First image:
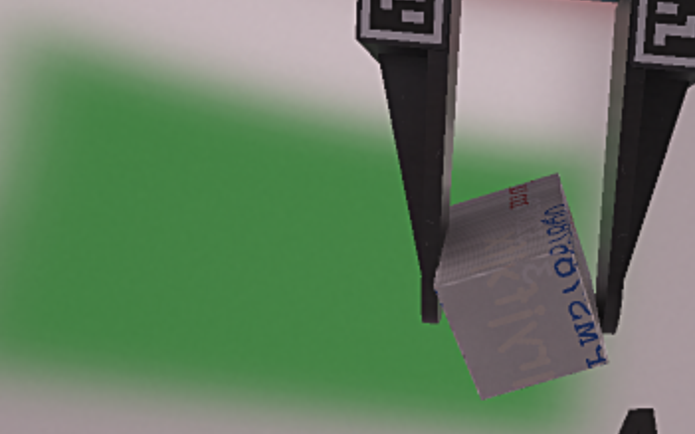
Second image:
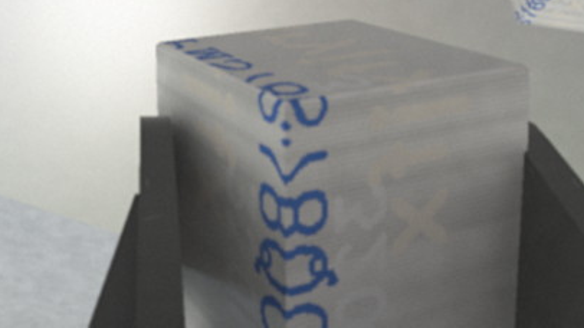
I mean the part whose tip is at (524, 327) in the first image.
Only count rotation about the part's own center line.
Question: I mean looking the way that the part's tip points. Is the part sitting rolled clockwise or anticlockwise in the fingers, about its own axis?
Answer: clockwise
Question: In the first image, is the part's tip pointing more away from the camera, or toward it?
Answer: toward
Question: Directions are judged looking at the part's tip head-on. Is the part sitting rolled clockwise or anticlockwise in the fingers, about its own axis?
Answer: anticlockwise
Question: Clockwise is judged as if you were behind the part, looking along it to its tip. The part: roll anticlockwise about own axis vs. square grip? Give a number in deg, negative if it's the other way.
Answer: -21.8
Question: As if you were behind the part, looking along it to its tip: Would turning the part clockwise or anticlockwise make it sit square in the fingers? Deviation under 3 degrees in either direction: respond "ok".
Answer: anticlockwise
